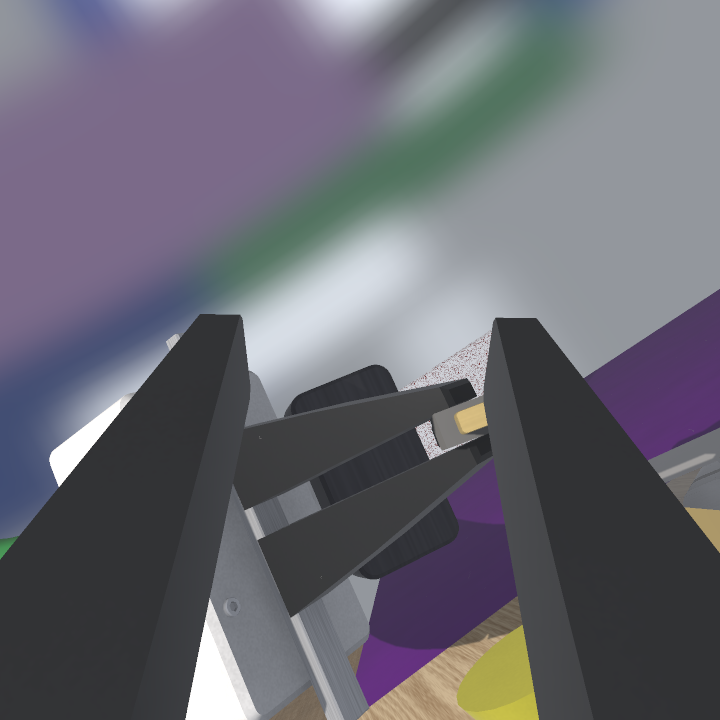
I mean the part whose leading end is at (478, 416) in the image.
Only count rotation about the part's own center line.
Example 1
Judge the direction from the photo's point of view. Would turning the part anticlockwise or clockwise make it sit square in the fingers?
Anticlockwise
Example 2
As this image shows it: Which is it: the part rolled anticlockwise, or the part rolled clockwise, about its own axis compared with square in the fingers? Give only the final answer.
Clockwise
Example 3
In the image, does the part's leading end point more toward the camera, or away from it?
Toward
